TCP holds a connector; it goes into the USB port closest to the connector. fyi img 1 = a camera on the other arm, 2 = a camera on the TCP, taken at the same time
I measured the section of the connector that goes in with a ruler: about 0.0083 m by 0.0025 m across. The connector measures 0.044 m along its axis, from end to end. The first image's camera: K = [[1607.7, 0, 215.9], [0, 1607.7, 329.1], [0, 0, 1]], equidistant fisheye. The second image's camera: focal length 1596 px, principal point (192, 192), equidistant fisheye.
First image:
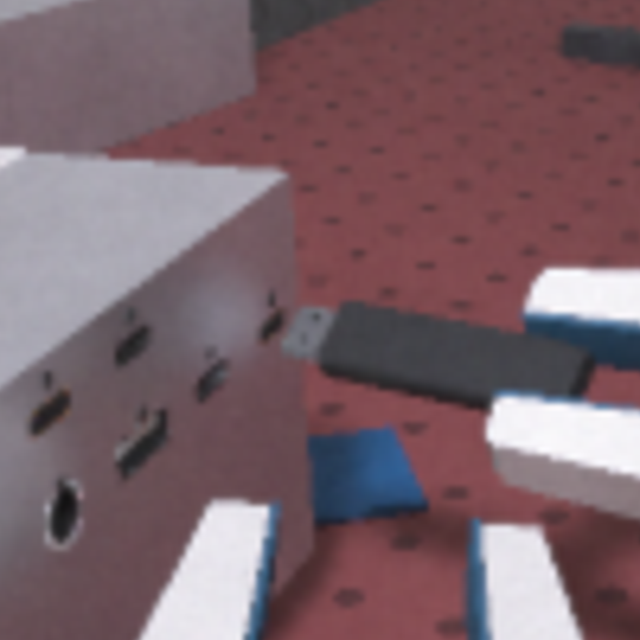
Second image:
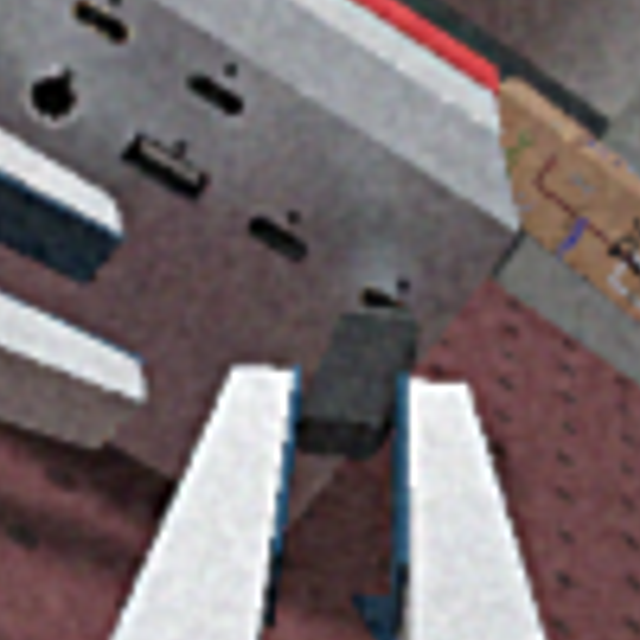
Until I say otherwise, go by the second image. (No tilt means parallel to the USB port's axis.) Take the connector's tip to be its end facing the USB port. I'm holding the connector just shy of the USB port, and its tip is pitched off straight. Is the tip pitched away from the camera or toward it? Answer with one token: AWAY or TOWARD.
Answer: AWAY
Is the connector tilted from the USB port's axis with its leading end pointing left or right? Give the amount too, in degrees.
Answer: 7 degrees right
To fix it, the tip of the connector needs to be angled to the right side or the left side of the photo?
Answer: It needs to be angled to the left side.
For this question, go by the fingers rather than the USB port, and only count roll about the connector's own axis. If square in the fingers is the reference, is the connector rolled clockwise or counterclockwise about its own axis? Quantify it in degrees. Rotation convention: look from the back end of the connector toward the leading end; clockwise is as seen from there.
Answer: Unclear from this view: probably between 10 degrees clockwise and 19 degrees counterclockwise. A closer look or another angle would help.
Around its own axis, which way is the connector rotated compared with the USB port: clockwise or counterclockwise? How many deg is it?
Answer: Unclear from this view: probably between 13 degrees counterclockwise and 42 degrees counterclockwise. I'd look again from closer, or from another side.
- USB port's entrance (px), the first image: (272, 326)
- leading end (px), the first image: (293, 329)
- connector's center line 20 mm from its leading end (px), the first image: (415, 354)
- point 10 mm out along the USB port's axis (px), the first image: (336, 334)
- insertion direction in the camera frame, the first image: [-0.89, -0.11, 0.44]
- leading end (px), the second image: (385, 316)
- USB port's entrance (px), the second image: (386, 306)
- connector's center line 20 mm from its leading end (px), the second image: (366, 365)
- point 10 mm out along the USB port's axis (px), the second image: (386, 336)
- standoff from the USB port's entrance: 3 mm
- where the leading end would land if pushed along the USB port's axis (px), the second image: (385, 306)
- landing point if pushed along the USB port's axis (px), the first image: (272, 326)
